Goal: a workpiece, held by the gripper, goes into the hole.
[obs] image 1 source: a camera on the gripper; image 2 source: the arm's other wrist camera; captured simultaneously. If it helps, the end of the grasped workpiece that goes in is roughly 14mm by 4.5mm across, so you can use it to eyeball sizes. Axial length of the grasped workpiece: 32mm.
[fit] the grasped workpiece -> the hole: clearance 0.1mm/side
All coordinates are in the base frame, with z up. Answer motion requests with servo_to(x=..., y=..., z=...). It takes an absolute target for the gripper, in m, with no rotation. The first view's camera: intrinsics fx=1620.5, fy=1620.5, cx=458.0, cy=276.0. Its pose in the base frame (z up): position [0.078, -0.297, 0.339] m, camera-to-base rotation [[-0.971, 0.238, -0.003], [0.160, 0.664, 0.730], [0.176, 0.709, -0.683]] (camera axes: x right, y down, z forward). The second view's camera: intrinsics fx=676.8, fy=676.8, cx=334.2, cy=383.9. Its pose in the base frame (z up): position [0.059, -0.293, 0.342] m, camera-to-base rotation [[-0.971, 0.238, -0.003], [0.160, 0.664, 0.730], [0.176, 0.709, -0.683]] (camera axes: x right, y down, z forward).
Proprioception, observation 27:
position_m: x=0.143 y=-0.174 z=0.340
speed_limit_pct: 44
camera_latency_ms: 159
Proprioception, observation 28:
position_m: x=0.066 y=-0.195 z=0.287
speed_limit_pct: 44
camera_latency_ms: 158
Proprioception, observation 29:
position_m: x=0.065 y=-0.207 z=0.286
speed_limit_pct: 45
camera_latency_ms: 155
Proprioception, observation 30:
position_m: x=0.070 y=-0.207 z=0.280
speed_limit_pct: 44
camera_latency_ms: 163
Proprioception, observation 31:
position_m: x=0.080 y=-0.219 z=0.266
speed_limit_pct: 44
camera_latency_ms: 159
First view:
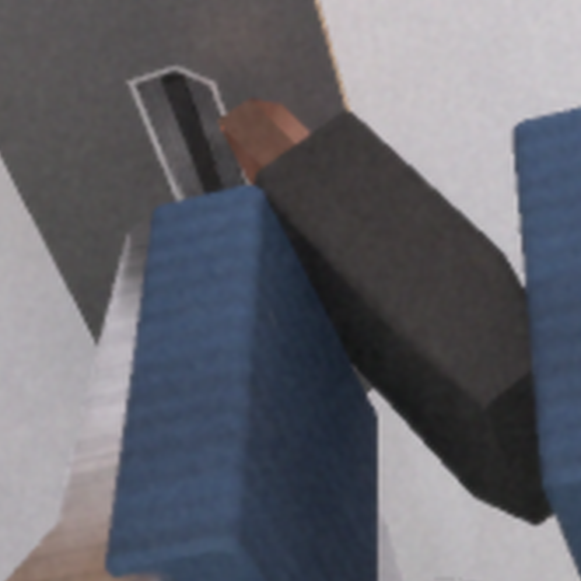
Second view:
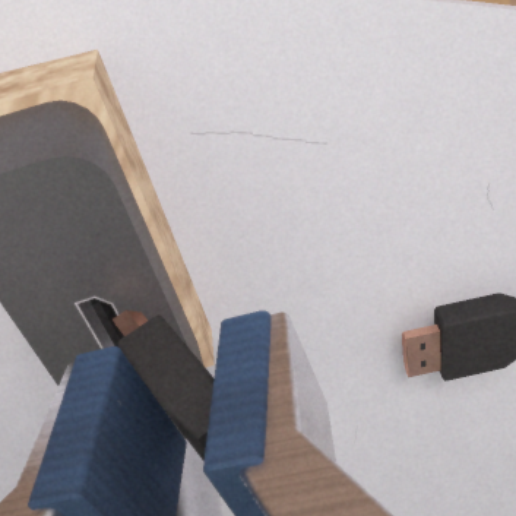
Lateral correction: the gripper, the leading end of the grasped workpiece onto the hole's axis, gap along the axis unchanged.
servo_to(x=0.085, y=-0.221, z=0.267)
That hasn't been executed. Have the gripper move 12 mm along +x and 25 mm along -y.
servo_to(x=0.092, y=-0.244, z=0.266)
